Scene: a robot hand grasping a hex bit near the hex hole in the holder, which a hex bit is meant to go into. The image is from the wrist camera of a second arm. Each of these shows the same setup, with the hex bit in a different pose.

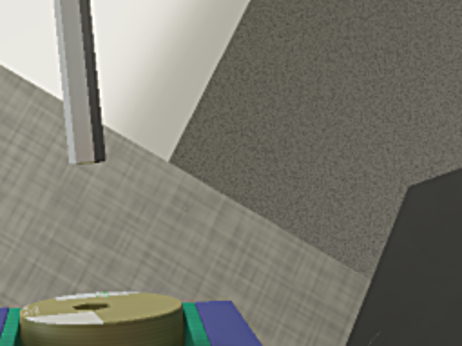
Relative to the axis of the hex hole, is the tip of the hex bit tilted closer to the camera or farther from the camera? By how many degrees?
2° farther

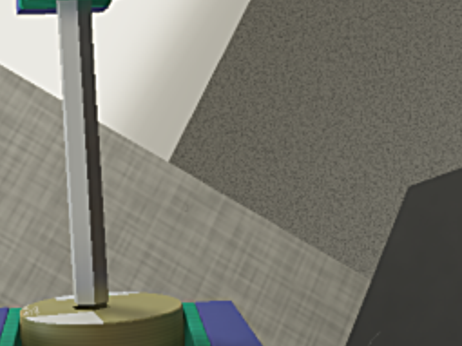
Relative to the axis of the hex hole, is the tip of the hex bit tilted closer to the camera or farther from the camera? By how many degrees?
0°

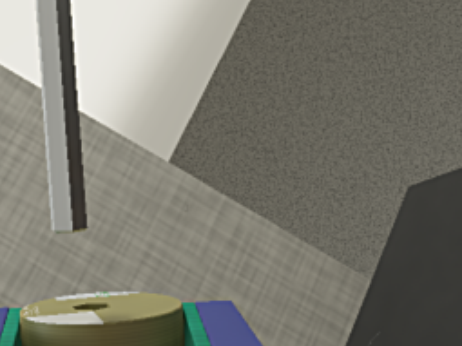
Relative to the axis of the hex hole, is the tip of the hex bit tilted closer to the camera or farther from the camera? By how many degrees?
1° farther

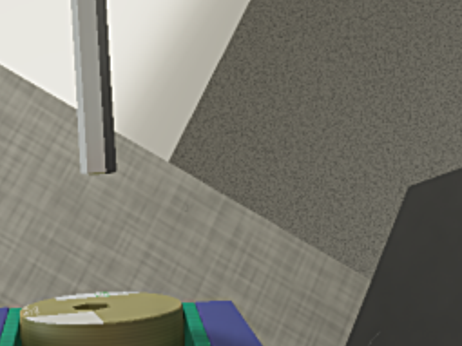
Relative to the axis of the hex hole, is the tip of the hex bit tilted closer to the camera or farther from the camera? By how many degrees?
0°

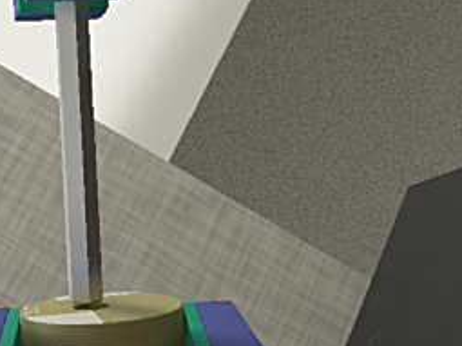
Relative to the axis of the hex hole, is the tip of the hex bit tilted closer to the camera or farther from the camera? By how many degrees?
3° farther

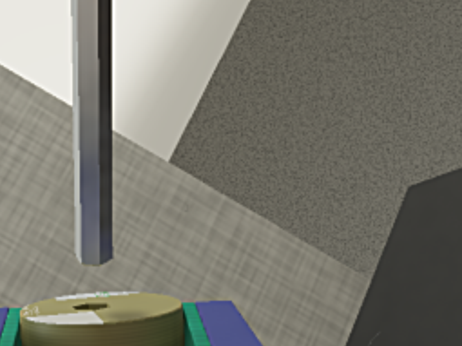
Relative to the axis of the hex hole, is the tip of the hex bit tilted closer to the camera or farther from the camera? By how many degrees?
19° farther

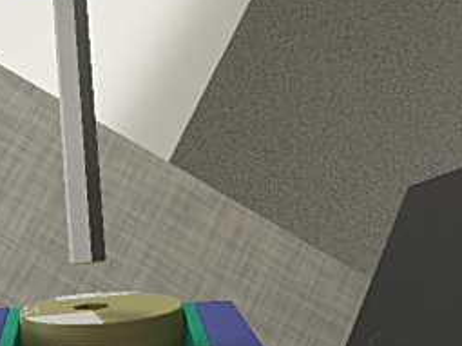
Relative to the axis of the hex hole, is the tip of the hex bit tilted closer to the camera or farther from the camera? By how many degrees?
6° closer

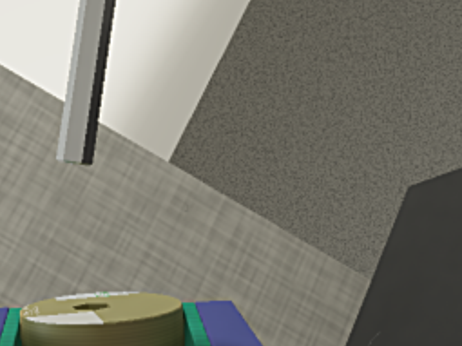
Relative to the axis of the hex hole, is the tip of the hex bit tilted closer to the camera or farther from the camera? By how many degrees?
1° closer
